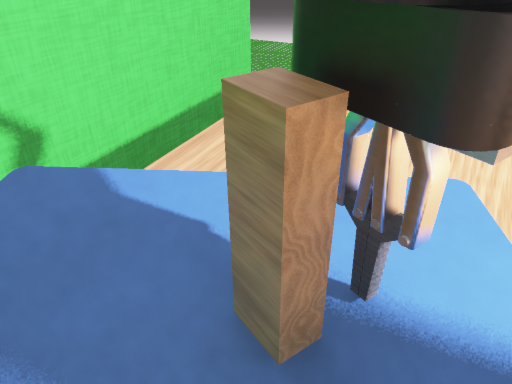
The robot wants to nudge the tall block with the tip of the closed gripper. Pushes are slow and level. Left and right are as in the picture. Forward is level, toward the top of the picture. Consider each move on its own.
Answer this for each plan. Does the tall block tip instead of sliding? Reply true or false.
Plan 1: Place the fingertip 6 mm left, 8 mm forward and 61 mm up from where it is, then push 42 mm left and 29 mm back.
true
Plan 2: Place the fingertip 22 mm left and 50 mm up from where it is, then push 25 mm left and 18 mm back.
true
